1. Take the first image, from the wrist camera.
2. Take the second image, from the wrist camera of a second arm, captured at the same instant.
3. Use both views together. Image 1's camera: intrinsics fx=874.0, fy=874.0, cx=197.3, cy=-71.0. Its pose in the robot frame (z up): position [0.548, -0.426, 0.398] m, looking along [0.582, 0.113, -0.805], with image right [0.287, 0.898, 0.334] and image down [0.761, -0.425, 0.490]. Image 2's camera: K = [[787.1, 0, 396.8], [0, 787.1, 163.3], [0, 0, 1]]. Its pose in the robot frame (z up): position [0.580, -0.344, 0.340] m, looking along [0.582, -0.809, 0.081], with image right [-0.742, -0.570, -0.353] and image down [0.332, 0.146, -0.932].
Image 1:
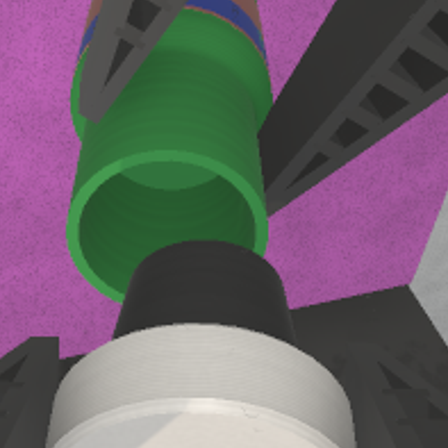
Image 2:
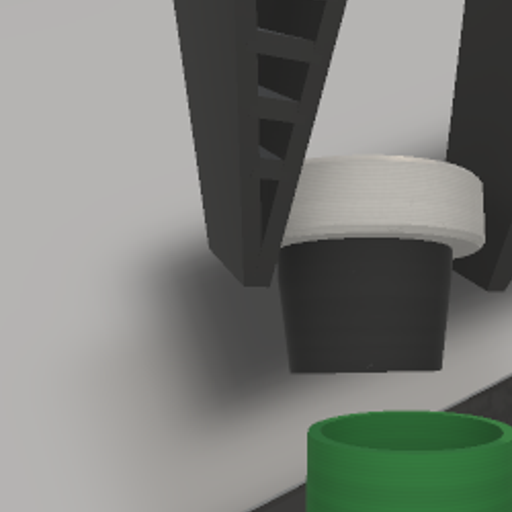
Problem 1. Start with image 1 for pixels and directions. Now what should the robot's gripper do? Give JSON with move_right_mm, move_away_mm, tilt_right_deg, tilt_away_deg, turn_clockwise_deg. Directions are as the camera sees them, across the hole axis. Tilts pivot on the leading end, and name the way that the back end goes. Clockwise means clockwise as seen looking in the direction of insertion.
{"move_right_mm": -5.9, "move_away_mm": -3.8, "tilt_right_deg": 3, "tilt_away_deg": -7, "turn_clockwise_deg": 0}
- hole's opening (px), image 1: [167, 235]
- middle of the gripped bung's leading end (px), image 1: [206, 294]
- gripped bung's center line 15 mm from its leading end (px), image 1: [203, 391]
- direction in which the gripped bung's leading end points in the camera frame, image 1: [0.04, -0.48, 0.88]
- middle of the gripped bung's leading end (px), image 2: [366, 372]
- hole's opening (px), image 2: [411, 429]
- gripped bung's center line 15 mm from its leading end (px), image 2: [365, 273]
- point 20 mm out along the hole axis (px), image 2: [412, 295]
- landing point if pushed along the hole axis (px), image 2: [365, 429]
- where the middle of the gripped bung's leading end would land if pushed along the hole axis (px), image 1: [205, 254]
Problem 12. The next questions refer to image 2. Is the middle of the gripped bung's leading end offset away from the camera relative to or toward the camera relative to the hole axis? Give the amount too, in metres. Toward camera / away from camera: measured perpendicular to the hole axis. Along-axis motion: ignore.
0.000 m
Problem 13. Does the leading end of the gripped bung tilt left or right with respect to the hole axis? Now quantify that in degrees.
right, 1 degree
